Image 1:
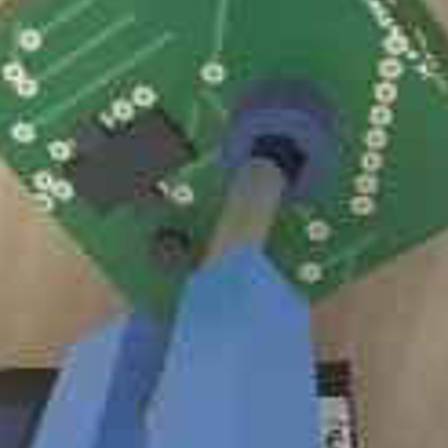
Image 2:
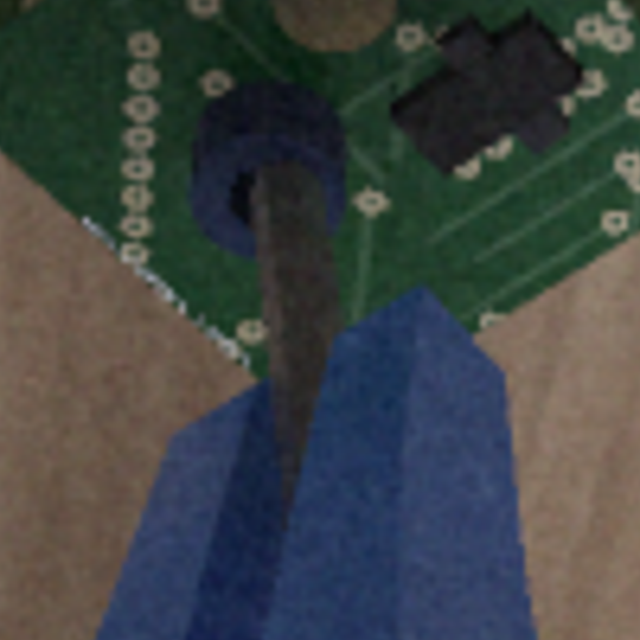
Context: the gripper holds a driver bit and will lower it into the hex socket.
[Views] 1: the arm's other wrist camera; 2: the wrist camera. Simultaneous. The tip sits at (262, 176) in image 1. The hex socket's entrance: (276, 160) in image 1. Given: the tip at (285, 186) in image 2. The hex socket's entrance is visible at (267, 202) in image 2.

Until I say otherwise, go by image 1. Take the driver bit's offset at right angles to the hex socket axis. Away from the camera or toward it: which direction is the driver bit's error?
Away from the camera.
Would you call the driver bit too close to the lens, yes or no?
No
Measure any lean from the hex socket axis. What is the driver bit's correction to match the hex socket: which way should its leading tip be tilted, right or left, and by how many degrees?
Left, 5 degrees
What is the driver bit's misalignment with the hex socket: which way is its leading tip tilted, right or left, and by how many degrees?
Right, 5 degrees
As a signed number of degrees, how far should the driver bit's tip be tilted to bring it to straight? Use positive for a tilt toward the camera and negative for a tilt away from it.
-5°
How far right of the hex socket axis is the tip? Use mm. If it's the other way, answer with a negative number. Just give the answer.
-0.9
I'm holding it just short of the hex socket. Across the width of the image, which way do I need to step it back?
To the right.
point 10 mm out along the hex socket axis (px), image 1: (263, 222)
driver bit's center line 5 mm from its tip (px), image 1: (249, 210)
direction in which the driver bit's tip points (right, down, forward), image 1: [0.18, -0.57, 0.80]
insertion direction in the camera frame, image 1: [0.09, -0.51, 0.85]
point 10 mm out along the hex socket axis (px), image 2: (262, 309)
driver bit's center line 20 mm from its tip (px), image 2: (312, 387)
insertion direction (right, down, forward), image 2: [-0.05, -0.61, 0.79]
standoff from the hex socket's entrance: 0.3 mm
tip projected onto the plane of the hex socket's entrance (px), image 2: (285, 182)
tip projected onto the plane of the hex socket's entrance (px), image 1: (262, 174)
